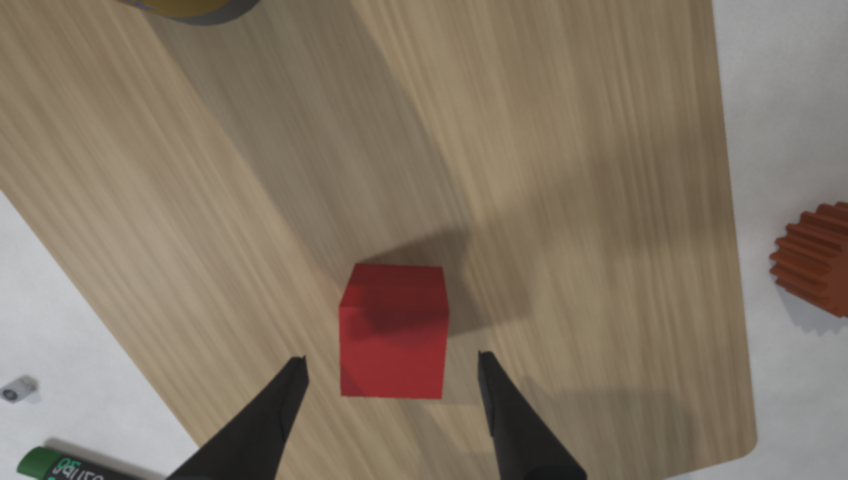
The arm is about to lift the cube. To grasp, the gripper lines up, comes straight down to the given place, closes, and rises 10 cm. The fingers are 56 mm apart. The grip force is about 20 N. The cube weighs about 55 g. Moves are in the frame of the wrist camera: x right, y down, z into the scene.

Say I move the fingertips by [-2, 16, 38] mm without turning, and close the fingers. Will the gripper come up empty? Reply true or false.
false

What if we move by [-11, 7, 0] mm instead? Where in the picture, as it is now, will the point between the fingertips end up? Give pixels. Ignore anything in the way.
[359, 387]
